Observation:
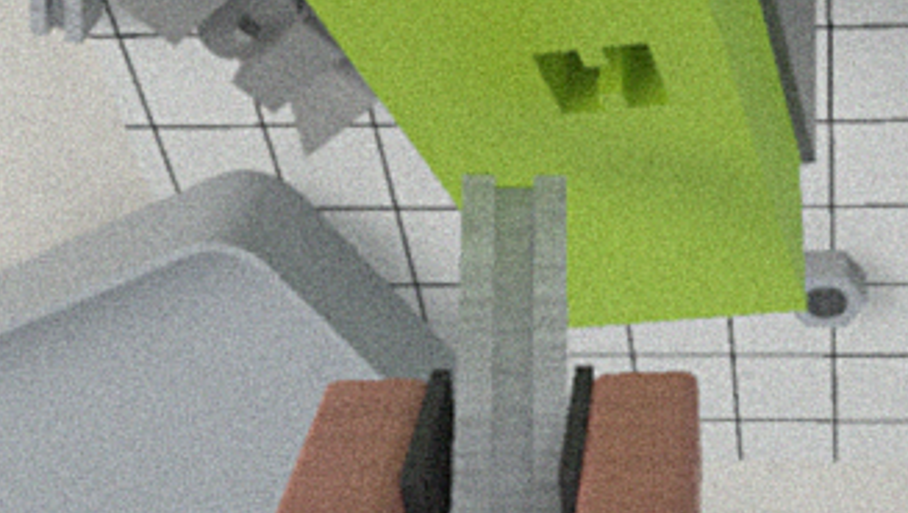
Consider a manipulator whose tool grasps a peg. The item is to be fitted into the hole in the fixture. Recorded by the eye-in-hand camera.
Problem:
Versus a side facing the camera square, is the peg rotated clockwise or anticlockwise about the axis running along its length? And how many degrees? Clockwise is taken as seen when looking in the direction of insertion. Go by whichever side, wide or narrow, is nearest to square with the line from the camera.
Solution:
2 deg clockwise
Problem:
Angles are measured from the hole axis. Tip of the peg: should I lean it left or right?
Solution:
Right.
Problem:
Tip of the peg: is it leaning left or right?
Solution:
Left.
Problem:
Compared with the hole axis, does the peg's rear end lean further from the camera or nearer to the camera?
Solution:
Further
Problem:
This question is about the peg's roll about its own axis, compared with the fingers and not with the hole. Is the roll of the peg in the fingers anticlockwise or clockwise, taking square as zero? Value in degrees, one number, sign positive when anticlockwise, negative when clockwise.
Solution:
-11
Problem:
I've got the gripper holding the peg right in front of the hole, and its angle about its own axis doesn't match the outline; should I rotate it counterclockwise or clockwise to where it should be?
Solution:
Rotate it 20° counterclockwise.
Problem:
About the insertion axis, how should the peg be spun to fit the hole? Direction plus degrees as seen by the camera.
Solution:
CCW 20°
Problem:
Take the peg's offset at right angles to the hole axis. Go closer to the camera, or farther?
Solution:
Closer.
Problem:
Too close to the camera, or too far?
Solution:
Too far.
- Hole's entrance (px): (603, 79)
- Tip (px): (512, 192)
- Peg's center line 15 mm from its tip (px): (510, 338)
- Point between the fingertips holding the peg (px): (518, 413)
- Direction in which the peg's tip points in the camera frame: [-0.07, -0.87, 0.49]
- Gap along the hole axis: 0.0072 m
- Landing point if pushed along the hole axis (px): (518, 129)
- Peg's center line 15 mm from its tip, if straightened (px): (499, 334)
